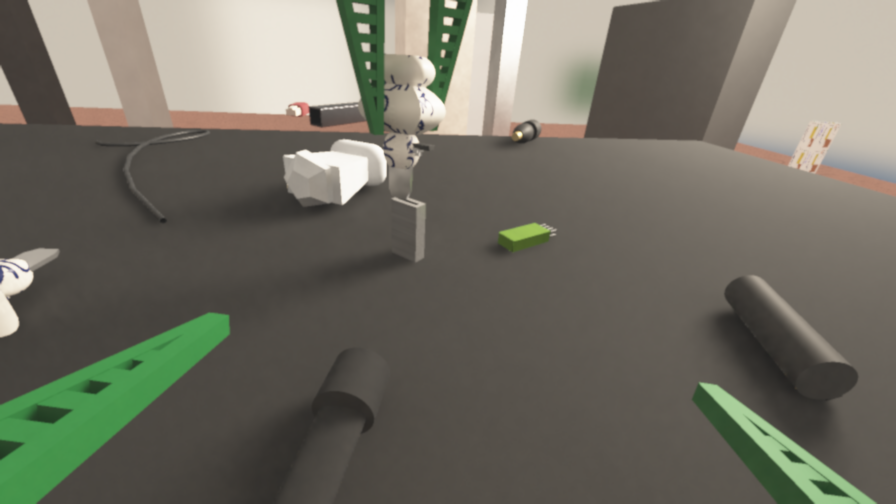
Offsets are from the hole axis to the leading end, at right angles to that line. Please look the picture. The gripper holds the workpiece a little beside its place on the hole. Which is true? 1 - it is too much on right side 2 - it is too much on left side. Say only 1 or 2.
2
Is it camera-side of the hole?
Yes.
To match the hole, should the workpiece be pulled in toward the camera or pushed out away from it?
Pushed out
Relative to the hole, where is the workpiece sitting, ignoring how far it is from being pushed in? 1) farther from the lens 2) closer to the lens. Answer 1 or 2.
2
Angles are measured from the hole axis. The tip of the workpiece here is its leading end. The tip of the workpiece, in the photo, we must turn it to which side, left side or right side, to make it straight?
right
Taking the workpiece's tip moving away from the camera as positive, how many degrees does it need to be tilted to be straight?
6°
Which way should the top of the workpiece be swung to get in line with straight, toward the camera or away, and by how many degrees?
Toward the camera, 6°
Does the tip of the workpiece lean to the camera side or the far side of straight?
It leans to the camera side, by 6°.
